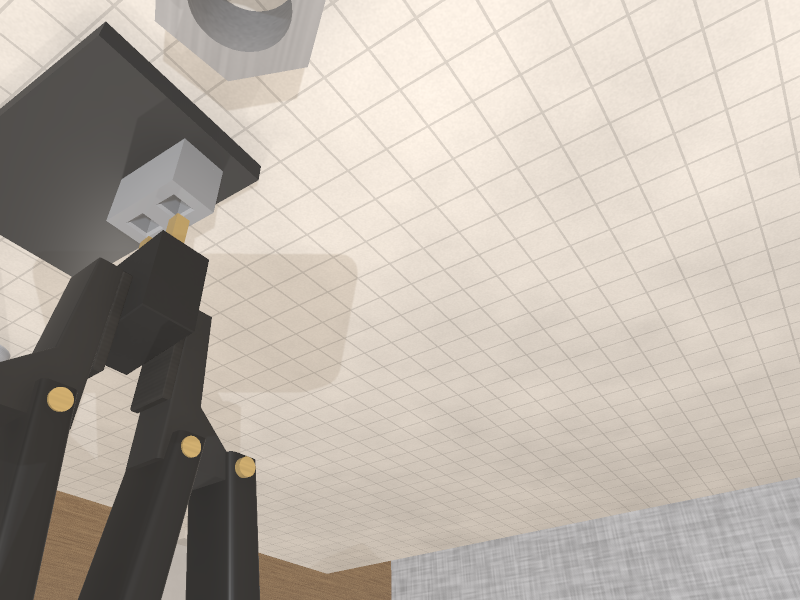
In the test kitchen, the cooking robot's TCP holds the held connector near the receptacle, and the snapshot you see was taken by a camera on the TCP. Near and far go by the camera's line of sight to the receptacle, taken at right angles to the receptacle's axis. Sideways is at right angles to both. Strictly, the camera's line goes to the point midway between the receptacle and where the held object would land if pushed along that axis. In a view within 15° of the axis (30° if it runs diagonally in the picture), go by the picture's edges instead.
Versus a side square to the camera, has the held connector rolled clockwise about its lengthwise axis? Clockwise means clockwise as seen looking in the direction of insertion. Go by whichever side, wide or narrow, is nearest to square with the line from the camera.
yes
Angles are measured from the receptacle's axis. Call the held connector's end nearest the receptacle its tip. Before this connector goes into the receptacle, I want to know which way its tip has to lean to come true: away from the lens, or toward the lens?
Toward the lens
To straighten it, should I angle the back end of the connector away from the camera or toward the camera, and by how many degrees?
Away from the camera, 4 degrees
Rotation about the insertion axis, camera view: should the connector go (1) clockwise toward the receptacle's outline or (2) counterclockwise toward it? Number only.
1
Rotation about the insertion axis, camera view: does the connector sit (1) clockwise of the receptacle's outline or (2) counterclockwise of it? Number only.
2
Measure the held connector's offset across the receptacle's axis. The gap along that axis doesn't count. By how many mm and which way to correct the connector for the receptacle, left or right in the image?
2.2 mm left
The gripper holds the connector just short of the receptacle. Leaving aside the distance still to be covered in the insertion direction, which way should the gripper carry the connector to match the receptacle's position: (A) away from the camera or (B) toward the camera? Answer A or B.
A
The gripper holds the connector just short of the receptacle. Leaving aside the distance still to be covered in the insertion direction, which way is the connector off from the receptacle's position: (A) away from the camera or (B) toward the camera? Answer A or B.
B
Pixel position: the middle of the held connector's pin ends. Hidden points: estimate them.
(164, 231)
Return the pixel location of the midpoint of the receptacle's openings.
(159, 216)
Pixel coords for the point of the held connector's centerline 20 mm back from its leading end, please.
(148, 290)
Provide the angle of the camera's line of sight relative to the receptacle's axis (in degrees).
48
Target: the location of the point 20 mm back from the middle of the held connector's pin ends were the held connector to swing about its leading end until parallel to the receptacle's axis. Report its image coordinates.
(147, 293)
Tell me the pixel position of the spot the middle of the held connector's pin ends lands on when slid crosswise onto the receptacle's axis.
(154, 235)
